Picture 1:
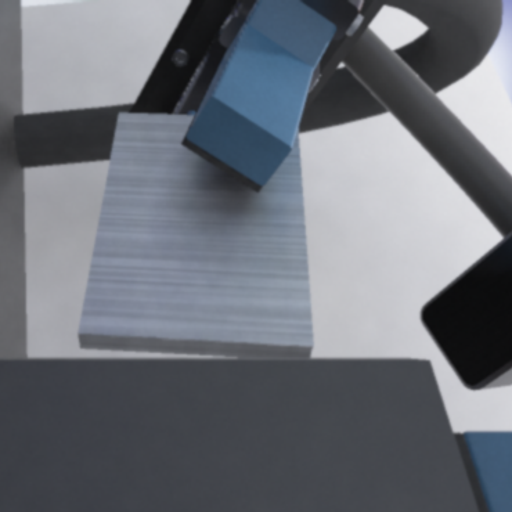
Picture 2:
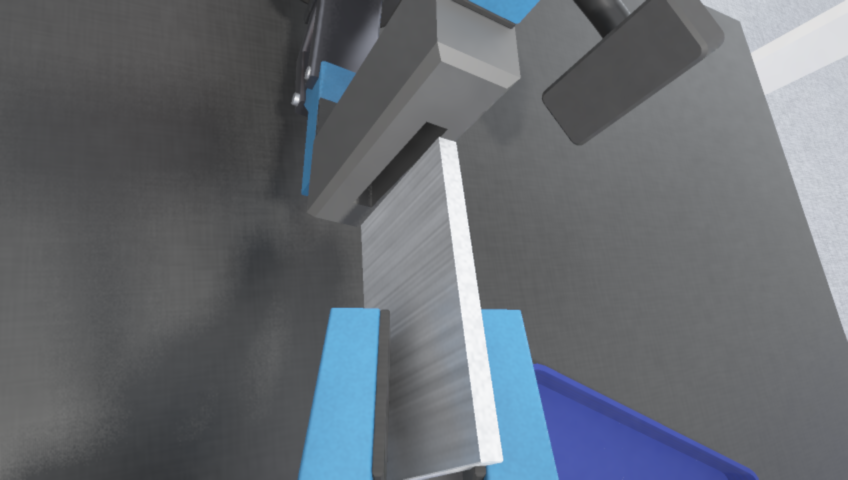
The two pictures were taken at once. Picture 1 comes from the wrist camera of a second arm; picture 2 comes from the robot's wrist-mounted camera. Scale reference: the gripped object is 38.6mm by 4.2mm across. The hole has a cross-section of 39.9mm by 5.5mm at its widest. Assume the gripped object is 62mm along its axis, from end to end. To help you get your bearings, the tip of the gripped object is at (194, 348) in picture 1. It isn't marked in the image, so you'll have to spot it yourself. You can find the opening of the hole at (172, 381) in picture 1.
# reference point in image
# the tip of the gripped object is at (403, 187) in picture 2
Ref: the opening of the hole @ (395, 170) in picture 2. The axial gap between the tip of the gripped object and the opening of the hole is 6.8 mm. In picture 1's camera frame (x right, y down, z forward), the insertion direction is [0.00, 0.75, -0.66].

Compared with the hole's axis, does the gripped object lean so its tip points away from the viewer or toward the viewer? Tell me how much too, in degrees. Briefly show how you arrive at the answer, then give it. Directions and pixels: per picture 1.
Tip at (194, 348)
30 mm back along its center line: (201, 224)
If it were straight, that would be at (189, 229)
The difference has a component of 5.3 px toward the viewer
At about 4.02 px/mm, that's 5.3 / 4.02 = 1.3 mm
Its tail end leans asin(1.3 / 30) = 2° that way, so its tip points away from the viewer
Answer: 2 deg away
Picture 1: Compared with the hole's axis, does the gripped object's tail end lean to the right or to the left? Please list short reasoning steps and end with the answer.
Tip at (194, 348)
30 mm back along its center line: (201, 224)
If it were straight, that would be at (189, 229)
The difference has a component of 12.4 px to the right
At about 5.22 px/mm, that's 12.4 / 5.22 = 2.4 mm
Its tail end leans asin(2.4 / 30) = 5° that way, so its tip points to the left
Answer: Right
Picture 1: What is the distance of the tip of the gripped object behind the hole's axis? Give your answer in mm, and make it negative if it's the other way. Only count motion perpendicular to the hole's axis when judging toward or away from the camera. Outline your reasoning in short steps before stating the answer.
Picture 1: tip at (194, 348), hole at (172, 381)
Picture 2: tip at (403, 187), hole at (395, 170)
Let g be the gap along the axis, d the offset away from picture 1's camera, and s the offset to the right in picture 1
s ≈ 3.7 mm
In picture 1 it looks 5.5 mm out along the axis: 0.79 g - 0.61 d + 0.01 s = 5.5
In picture 2 it looks 1.9 mm across the axis (right is positive): -0.87 d + 0.48 s = 1.9
Solving: g = 6.8 mm, d = -0.1 mm
Answer: -0.1
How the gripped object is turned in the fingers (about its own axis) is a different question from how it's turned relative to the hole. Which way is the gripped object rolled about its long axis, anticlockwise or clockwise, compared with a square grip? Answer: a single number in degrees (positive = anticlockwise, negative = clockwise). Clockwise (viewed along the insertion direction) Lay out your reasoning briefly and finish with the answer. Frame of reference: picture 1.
Across its tip, its midline runs from (78, 341) to (312, 354)
Square in the fingers, that would run from (87, 307) to (291, 385)
So it's rolled about 28° clockwise
Answer: -28
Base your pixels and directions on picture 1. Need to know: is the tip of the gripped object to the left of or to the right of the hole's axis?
Right
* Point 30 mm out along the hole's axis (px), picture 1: (170, 254)
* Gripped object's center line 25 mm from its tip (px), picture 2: (411, 286)
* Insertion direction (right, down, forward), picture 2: [-0.01, -0.90, 0.43]
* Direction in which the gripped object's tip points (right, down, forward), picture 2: [-0.09, -0.88, 0.47]
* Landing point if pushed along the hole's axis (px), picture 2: (403, 163)
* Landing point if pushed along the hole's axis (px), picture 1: (195, 380)
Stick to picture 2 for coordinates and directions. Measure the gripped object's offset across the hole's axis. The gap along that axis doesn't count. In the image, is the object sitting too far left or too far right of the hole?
Right
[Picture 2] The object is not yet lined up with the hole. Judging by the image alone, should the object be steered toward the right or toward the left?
Toward the left
